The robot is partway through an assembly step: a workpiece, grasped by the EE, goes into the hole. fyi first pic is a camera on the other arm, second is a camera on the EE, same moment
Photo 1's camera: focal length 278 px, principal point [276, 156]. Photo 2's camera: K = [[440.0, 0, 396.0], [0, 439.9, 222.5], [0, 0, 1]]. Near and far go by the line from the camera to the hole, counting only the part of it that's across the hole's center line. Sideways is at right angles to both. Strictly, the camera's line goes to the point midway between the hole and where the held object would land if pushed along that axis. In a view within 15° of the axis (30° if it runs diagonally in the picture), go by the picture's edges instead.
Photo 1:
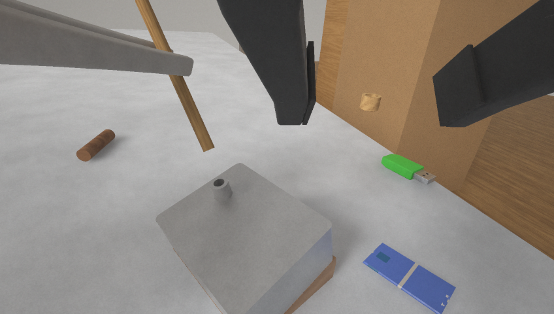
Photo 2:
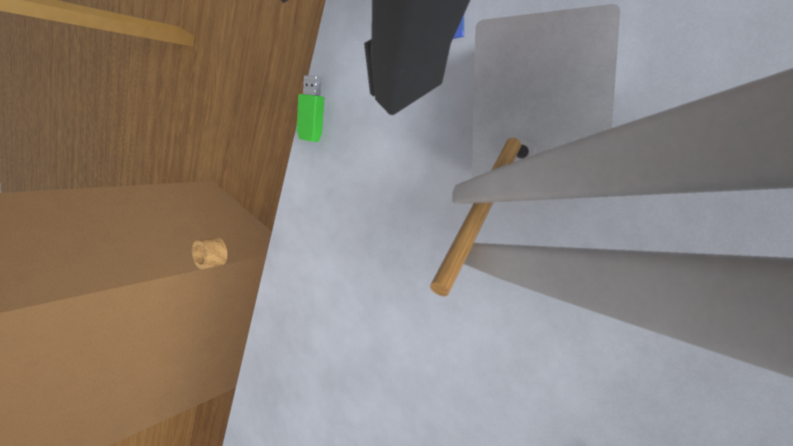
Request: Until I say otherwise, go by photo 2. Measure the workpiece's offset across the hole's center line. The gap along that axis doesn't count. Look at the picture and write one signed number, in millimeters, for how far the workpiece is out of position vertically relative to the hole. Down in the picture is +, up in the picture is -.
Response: -2.5 mm
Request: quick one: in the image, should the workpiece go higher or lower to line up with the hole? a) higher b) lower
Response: b
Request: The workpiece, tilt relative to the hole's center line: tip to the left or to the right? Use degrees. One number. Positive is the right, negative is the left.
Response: 8
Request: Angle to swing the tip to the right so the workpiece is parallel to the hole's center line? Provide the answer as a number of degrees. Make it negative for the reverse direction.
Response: -8
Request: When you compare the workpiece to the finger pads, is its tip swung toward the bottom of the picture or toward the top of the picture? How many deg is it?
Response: 41° up
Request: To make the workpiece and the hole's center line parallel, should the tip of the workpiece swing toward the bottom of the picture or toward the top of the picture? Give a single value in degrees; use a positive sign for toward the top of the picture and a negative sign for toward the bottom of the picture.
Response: -34
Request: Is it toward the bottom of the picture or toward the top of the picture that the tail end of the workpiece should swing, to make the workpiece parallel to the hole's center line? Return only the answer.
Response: Up
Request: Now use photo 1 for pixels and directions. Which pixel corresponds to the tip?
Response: [209, 149]
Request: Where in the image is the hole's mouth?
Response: [218, 182]
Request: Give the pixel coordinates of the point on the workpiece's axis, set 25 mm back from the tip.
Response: [183, 93]
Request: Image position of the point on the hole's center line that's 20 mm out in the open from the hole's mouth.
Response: [206, 148]
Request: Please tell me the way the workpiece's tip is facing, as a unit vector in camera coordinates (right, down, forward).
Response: [0.39, 0.91, 0.09]
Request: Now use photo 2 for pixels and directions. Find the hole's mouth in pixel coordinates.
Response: [521, 151]
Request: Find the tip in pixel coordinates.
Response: [513, 143]
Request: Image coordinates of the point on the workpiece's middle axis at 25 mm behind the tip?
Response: [490, 190]
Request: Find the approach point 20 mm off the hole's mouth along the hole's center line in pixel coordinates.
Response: [513, 151]
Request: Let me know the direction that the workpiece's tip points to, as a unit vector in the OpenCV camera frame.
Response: [0.44, -0.66, 0.60]
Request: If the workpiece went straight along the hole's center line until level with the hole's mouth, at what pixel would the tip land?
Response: [521, 144]
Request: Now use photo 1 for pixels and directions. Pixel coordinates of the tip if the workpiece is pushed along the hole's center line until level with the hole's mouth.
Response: [222, 184]
